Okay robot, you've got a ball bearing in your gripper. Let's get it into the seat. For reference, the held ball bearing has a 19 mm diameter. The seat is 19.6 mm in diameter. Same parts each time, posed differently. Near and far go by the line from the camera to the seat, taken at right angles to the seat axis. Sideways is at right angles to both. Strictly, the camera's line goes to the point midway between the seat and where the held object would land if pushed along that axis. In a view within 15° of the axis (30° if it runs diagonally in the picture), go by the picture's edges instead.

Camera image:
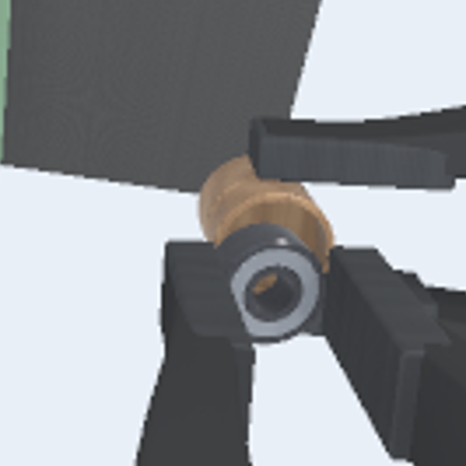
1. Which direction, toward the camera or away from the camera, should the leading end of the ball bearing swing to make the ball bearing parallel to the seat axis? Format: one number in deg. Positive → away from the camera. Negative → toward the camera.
+5.2
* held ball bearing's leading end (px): (257, 273)
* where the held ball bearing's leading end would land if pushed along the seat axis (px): (249, 255)
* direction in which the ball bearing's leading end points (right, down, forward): [-0.15, -0.24, 0.96]

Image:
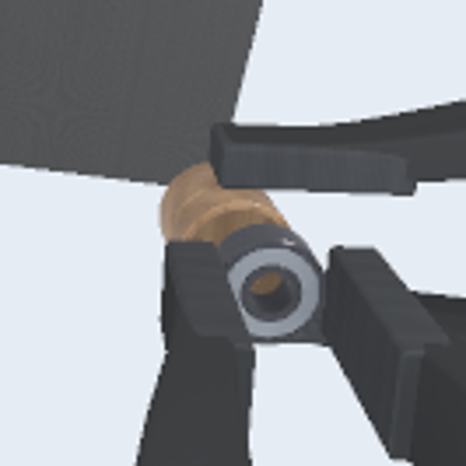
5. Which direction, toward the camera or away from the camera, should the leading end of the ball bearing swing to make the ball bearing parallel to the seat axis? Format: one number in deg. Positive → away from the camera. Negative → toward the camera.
-2.8
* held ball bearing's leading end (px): (262, 274)
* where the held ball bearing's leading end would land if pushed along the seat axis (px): (254, 260)
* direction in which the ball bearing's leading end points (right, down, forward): [-0.01, -0.21, 0.98]

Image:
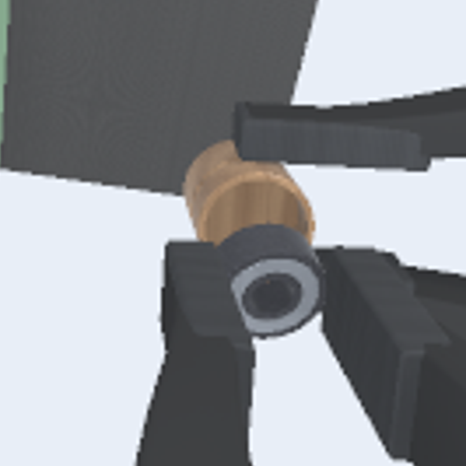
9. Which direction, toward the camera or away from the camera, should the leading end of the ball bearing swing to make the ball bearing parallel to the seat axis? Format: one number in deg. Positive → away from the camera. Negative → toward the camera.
+15.7
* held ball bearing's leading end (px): (260, 267)
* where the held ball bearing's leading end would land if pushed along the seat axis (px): (245, 235)
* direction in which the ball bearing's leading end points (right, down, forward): [-0.08, -0.46, 0.89]

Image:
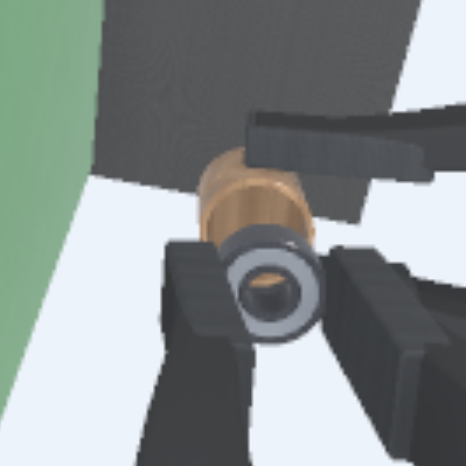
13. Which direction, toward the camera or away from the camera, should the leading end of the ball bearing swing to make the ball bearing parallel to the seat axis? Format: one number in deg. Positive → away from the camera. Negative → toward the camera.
+0.1
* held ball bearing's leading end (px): (265, 274)
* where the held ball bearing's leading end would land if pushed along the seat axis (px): (257, 233)
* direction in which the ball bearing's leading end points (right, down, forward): [0.11, -0.20, 0.97]

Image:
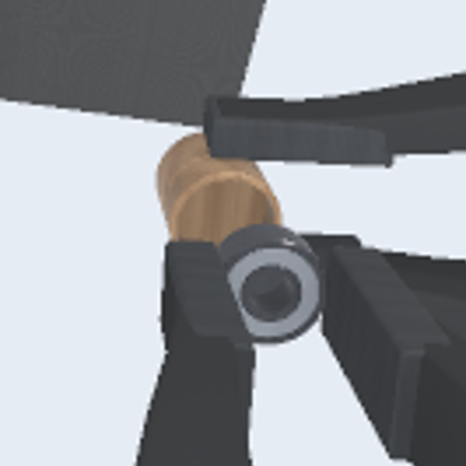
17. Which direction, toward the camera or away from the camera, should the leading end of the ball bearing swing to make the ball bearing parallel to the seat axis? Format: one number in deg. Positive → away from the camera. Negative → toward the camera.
-5.7
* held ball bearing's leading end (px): (262, 274)
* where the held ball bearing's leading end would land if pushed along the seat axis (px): (238, 221)
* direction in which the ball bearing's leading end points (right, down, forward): [-0.01, -0.21, 0.98]

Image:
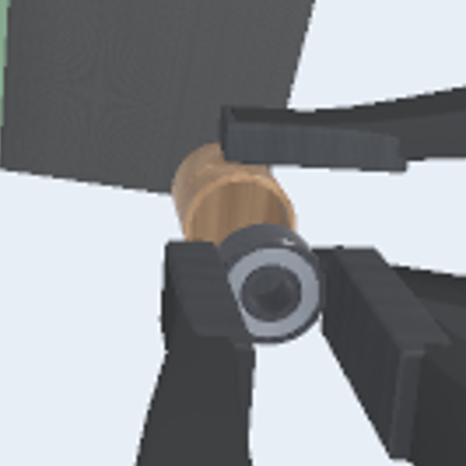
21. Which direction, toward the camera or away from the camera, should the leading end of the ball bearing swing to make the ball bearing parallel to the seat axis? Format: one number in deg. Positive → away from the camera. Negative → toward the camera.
0.0
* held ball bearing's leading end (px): (262, 274)
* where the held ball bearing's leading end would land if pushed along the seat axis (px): (240, 228)
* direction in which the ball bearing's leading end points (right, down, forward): [-0.01, -0.21, 0.98]

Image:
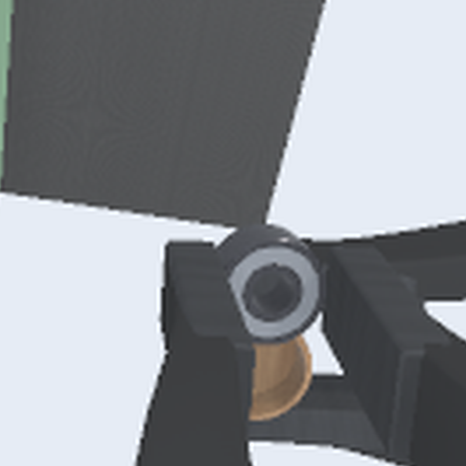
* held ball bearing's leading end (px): (259, 275)
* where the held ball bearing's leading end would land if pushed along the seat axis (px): (244, 243)
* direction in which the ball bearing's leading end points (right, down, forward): [-0.11, -0.17, 0.98]

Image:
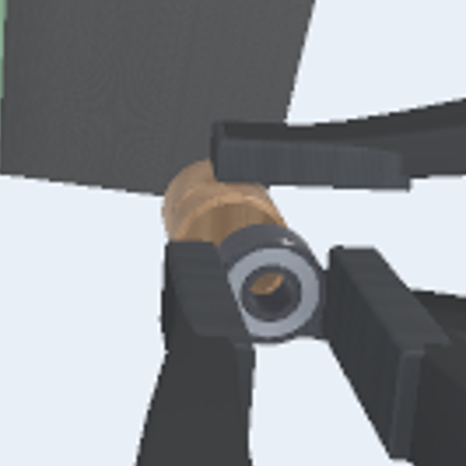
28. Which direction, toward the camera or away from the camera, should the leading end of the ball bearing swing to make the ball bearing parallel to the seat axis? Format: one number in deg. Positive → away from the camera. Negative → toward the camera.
0.0
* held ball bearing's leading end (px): (262, 274)
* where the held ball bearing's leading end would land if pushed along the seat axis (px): (252, 252)
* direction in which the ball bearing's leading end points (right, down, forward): [-0.01, -0.21, 0.98]
